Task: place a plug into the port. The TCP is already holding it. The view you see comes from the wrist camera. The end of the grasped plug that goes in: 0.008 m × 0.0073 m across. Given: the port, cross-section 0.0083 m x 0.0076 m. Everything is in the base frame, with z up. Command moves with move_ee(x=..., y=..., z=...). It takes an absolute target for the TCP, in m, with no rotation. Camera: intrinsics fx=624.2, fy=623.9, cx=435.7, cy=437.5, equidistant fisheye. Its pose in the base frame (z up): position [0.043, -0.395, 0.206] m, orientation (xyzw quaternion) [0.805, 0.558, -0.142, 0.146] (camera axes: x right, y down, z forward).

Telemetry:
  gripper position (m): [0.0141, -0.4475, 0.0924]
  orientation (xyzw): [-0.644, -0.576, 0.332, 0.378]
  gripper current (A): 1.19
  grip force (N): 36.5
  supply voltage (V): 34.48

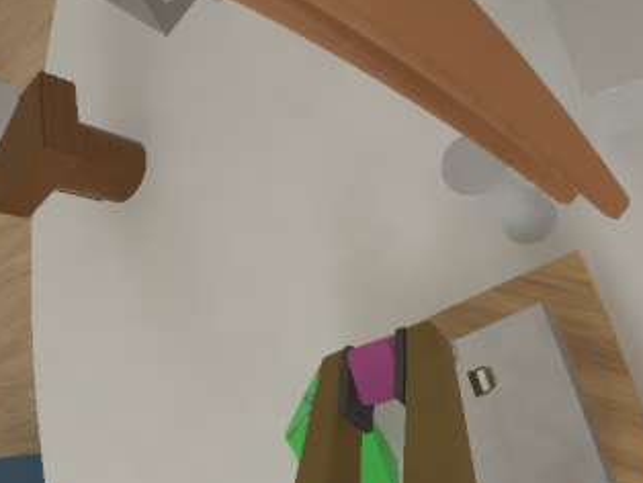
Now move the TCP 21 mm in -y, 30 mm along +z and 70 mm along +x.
move_ee(x=0.0841, y=-0.4685, z=0.1224)

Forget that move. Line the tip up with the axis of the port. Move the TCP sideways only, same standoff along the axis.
move_ee(x=0.0203, y=-0.4495, z=0.0924)
